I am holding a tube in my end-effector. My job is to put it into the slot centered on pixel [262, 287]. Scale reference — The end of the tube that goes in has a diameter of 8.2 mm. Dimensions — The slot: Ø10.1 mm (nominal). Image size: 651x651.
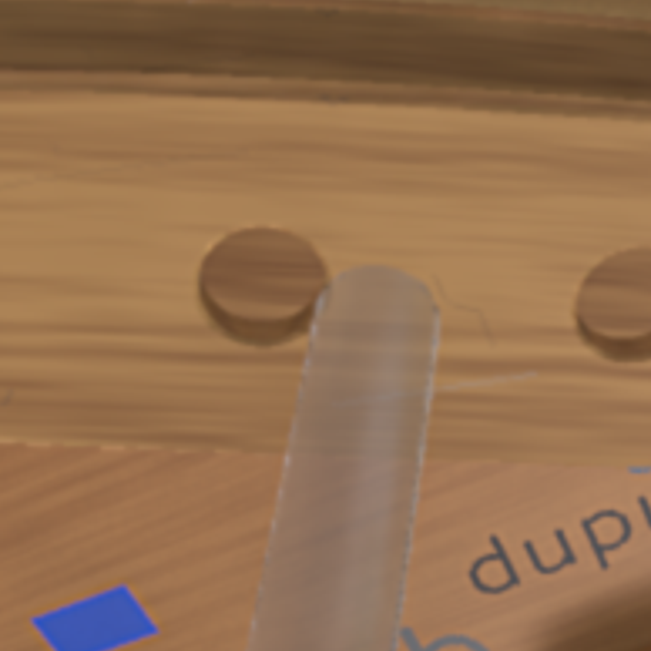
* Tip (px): (380, 304)
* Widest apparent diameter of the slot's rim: 130 px
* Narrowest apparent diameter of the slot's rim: 113 px
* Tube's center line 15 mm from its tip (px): (349, 485)
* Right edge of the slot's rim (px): (327, 284)
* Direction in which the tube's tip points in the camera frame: [0.16, -0.76, 0.63]
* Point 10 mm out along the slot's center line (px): (259, 354)
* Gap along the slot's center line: 15.0 mm
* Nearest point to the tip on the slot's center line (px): (258, 392)
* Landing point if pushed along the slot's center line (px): (369, 206)
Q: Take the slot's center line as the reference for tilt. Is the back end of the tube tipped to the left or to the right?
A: left
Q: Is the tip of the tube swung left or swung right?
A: It's swung right.
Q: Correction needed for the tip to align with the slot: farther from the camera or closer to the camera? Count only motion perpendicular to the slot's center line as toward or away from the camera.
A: Farther
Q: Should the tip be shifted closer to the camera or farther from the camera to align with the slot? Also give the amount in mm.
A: 6.7 mm farther
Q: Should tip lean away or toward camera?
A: away
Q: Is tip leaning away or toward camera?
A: toward
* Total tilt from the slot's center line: 20°
